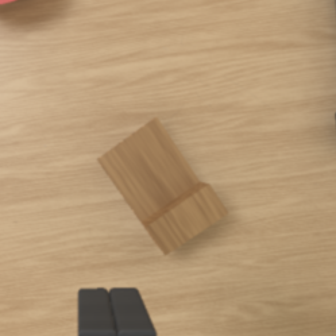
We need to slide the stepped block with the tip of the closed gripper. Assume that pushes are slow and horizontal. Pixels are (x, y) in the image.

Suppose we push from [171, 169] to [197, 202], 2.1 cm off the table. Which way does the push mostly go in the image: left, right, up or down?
down

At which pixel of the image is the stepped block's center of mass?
[165, 195]

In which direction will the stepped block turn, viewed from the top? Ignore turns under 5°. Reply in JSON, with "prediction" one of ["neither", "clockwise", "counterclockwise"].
{"prediction": "clockwise"}
